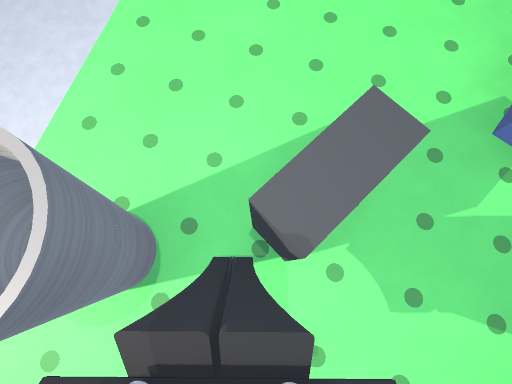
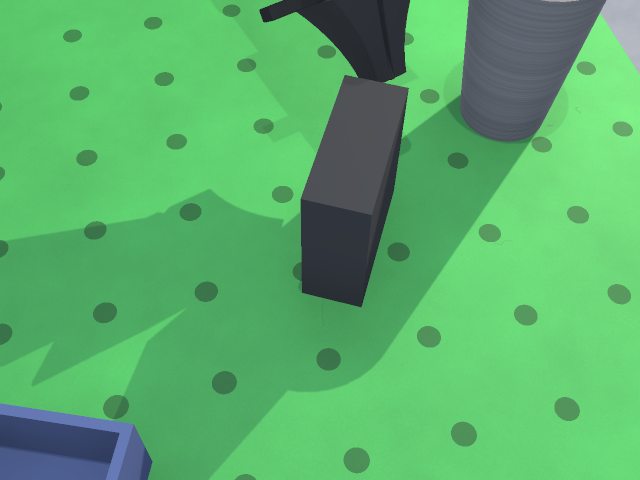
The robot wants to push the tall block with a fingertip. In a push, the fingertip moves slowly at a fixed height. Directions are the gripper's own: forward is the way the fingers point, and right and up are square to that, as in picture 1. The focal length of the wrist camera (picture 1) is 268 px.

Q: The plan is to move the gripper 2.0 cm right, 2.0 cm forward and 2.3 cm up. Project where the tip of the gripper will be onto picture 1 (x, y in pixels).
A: (282, 199)

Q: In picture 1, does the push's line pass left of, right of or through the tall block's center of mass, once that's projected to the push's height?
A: Left of it

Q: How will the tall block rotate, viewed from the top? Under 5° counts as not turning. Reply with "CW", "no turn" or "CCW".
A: CW

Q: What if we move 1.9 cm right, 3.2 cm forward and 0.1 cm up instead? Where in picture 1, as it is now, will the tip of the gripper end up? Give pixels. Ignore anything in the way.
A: (276, 226)

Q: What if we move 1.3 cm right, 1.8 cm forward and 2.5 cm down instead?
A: (265, 285)
